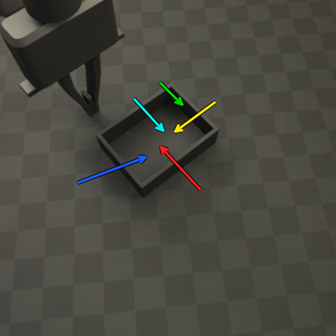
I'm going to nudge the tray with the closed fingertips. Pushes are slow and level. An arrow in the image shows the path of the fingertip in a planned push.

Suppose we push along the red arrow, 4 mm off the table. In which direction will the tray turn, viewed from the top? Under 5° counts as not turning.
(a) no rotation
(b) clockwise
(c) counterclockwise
a
